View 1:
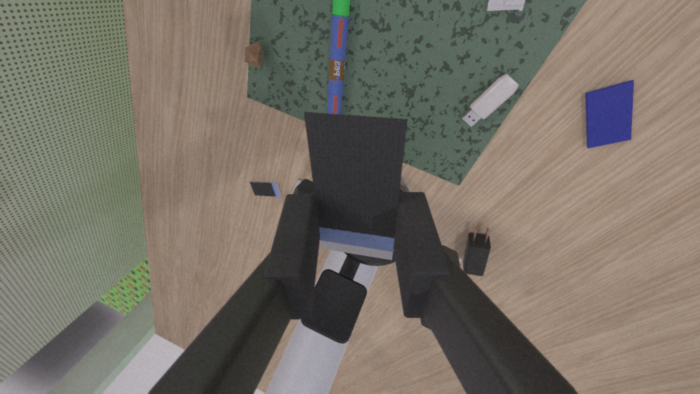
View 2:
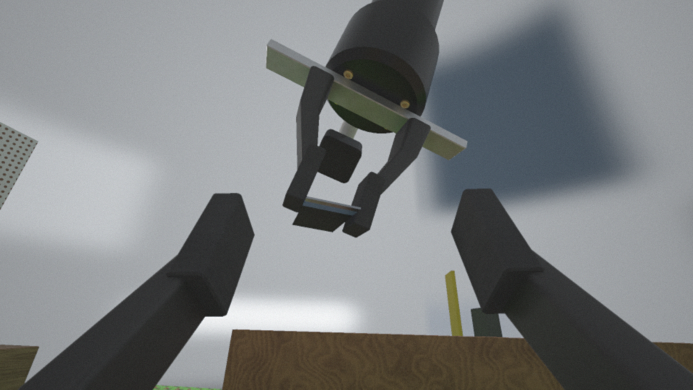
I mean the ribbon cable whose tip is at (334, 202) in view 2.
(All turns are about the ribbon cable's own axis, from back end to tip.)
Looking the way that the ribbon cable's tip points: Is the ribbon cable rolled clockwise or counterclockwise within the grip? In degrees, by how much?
13 degrees clockwise

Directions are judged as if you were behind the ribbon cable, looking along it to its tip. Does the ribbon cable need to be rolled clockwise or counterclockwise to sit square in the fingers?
counterclockwise

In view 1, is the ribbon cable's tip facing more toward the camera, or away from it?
away

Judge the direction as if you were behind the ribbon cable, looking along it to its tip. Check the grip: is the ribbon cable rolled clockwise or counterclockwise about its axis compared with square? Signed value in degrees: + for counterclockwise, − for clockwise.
-13
